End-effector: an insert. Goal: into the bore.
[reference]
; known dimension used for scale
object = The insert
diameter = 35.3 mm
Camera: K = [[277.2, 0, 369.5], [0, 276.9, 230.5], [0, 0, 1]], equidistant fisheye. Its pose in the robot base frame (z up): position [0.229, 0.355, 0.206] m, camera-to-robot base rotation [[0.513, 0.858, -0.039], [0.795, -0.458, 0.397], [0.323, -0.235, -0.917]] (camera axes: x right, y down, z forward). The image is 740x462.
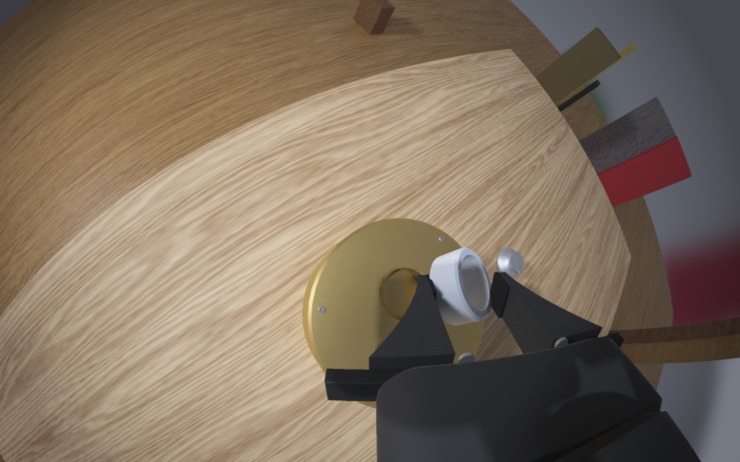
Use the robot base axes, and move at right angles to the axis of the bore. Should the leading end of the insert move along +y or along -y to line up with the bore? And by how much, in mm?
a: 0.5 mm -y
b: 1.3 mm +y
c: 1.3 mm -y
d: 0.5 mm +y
b
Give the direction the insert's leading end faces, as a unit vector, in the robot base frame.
[-0.06, -0.43, -0.90]
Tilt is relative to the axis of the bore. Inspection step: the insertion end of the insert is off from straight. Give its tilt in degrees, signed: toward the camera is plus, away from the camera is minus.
24°
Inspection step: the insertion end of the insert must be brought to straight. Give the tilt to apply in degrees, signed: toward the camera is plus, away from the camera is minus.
-24°
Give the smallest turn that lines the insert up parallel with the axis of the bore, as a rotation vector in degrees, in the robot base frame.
[25, -4, 0]
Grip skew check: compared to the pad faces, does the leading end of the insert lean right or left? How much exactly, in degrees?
Left, 41 deg
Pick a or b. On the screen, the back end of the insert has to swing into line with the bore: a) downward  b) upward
a
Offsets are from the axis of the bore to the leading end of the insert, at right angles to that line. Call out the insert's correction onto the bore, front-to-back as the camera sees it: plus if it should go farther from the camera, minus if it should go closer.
+1.7 mm
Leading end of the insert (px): x=451, y=290
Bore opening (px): x=407, y=294
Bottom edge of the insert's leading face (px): x=458, y=324
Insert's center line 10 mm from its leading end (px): x=468, y=285
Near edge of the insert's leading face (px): x=430, y=289
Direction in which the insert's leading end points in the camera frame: [-0.66, 0.36, 0.66]
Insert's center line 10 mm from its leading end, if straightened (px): x=463, y=288
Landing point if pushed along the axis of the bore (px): x=404, y=293
